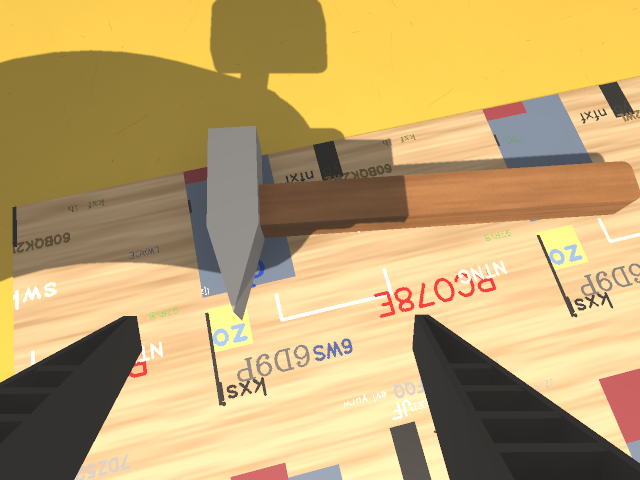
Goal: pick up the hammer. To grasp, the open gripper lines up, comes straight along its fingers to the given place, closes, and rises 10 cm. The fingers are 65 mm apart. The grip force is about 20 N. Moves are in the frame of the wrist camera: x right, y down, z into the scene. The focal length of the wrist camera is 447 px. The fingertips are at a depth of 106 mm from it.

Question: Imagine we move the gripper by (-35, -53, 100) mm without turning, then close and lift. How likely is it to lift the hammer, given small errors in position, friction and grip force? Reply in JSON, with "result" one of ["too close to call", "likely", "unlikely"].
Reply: {"result": "unlikely"}

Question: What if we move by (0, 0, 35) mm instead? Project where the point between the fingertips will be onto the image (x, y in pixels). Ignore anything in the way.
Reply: (287, 309)

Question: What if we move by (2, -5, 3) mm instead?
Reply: (286, 308)

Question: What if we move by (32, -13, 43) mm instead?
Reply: (385, 267)
